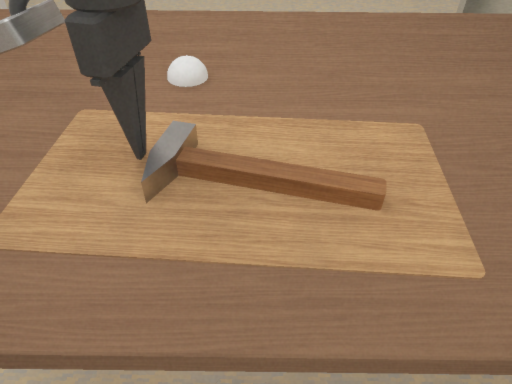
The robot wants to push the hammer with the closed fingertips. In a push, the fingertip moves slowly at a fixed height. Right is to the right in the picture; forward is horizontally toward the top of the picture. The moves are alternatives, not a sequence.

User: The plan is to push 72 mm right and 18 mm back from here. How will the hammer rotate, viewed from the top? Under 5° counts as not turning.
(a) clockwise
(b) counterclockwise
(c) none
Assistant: c

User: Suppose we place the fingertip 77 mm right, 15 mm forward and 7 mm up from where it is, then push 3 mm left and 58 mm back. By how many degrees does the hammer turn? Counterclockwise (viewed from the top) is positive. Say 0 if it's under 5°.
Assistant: -38

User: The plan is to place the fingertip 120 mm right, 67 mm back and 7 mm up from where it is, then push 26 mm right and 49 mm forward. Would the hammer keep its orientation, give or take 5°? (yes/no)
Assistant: no

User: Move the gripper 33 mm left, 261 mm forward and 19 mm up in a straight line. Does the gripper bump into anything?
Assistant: No

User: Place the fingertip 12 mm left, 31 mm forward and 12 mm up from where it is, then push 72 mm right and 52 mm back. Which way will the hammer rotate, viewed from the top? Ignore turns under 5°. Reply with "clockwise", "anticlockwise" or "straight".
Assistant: straight

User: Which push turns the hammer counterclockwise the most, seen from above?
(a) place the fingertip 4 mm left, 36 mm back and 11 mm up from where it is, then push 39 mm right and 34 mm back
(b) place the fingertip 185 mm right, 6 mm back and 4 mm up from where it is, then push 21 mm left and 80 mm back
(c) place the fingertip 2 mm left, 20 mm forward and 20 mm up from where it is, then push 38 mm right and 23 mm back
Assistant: (a)

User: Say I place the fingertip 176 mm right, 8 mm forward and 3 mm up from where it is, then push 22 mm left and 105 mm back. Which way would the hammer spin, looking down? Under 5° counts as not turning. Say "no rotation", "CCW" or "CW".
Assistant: CW

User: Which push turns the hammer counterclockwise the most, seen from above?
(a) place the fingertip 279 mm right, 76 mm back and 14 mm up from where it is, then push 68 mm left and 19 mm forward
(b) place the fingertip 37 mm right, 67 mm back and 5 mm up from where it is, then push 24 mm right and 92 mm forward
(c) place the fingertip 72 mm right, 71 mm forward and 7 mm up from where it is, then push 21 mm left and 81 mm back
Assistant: (b)

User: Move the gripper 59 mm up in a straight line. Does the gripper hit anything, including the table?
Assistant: No.

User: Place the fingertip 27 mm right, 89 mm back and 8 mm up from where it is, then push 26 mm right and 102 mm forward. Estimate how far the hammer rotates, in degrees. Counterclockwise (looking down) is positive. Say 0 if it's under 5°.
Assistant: 0
